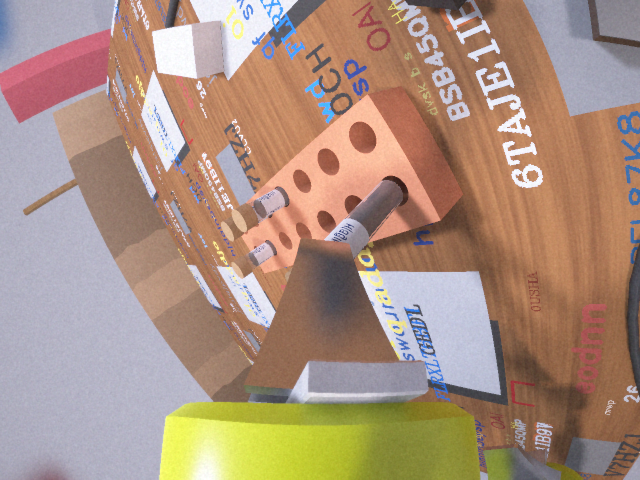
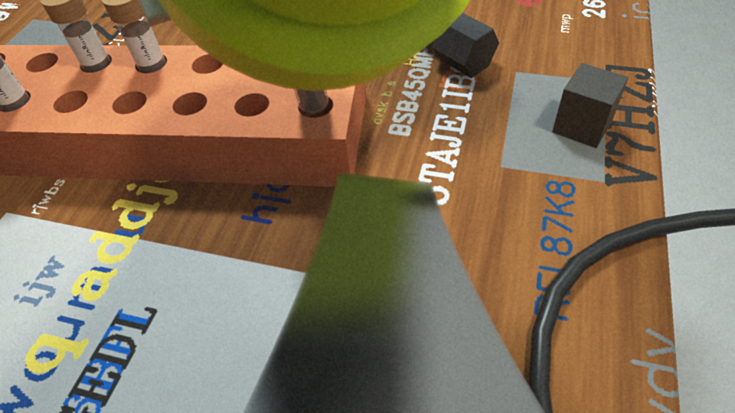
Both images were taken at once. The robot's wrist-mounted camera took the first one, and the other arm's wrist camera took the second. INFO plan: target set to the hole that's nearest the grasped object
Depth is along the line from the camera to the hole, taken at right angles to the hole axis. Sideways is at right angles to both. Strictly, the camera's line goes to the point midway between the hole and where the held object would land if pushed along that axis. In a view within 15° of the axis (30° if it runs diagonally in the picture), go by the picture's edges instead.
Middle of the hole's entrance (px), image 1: (394, 191)
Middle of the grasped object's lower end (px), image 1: (391, 191)
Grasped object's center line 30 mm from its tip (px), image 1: (356, 229)
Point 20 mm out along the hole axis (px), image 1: (369, 209)
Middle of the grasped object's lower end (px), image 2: (313, 103)
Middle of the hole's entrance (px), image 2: (315, 105)
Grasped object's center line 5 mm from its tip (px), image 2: (311, 95)
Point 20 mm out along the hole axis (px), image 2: (308, 68)
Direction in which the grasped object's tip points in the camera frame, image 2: [0.10, 0.50, 0.86]
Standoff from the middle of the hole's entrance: 1 mm
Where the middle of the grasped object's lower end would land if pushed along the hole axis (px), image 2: (314, 104)
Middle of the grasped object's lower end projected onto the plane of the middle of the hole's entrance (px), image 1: (392, 190)
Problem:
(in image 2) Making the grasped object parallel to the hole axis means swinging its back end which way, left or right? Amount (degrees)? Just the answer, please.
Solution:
Right, 3°
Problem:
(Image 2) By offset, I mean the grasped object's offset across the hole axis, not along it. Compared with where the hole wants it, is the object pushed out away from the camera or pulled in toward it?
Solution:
Pushed out
